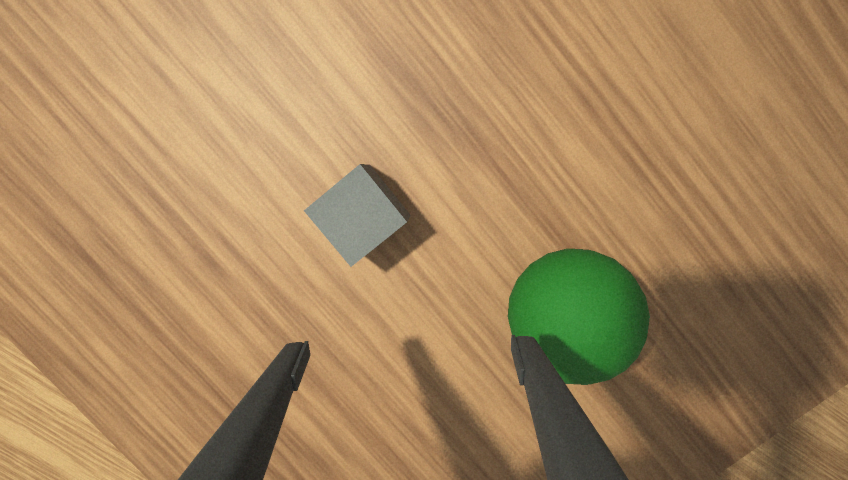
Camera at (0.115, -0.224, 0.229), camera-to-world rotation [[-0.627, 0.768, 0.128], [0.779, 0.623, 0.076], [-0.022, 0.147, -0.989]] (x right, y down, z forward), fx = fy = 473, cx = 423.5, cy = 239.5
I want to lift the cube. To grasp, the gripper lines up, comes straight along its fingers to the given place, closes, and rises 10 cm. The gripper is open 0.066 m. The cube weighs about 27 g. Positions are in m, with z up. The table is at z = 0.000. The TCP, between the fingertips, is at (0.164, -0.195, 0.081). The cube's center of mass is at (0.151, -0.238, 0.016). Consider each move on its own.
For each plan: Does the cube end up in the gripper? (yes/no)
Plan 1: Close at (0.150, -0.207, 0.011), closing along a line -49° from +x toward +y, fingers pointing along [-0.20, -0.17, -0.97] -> no
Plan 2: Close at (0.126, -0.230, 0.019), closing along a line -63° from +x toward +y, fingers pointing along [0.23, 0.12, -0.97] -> no
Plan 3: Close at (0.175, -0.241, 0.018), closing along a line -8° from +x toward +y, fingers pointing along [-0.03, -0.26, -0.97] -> no
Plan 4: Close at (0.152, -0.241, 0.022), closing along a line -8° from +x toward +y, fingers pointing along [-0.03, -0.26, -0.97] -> yes
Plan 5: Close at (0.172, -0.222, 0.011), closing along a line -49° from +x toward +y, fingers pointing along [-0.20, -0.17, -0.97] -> no
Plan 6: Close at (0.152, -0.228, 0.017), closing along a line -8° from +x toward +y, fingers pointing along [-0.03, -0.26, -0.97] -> yes
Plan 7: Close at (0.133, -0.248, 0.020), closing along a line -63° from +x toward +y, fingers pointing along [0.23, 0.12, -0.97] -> no
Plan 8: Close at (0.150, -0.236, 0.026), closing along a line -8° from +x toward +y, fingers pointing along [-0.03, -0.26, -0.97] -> yes
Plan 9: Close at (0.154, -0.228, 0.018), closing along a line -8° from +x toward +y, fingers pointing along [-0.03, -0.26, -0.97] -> yes
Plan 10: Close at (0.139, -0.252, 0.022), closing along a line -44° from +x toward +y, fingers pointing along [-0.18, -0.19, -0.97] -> no
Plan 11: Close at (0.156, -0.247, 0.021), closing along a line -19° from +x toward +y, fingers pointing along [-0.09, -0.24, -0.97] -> yes
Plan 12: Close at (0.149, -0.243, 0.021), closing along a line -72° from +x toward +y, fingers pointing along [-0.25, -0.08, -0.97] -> yes
